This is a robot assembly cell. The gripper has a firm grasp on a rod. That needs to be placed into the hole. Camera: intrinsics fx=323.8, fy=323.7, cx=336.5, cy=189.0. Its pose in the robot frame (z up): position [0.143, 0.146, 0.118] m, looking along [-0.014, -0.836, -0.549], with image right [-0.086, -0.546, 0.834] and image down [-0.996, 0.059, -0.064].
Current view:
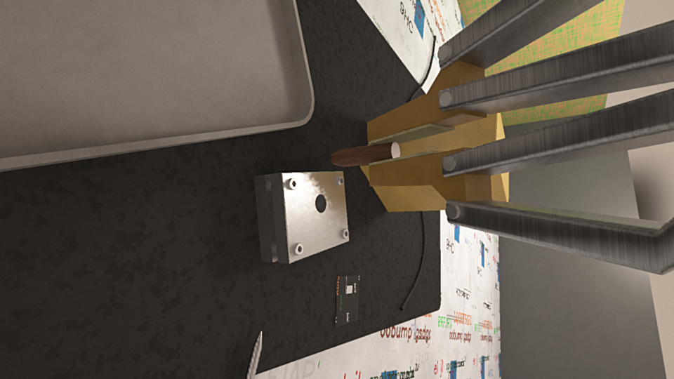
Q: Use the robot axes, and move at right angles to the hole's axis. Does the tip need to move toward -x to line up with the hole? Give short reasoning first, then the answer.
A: Move toward the bottom of the picture ≈ 21.7 mm, along [-1.00, -0.01, 0.00]
Move away from the viewer ≈ 3.9 mm, along [0.01, -1.00, 0.00]
x: 21.7 × -1.0 + 3.9 × 0.01 = -21.7 mm
=> yes

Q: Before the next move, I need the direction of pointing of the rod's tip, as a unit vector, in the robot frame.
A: [0.02, -0.04, -1.00]

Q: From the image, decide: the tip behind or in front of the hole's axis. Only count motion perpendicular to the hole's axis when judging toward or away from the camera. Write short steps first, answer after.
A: Tip at (334, 158), hole at (320, 203)
Gap along the axis ≈ 13.5 mm
Pushed straight in, it lands at (312, 162)
Its miss has a component of 4.6 px toward the viewer
Scale that way ≈ 1.16 px/mm
Offset = 4.6 / 1.16 = 4.0 mm
=> in front

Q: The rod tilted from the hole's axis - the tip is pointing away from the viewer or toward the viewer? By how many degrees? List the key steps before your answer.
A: If it were straight, the rod would be seen about 57° from end-on
It's seen about 54° from end-on
Its rear end leans 57 - 54 = 3° toward the viewer, so its tip points away from the viewer
=> 3 deg away
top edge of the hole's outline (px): (320, 194)
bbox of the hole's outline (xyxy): [315, 194, 326, 213]
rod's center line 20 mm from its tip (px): (370, 154)
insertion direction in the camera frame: [-0.83, 0.06, 0.55]
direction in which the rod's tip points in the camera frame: [-0.81, 0.04, 0.58]
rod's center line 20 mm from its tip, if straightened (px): (370, 153)
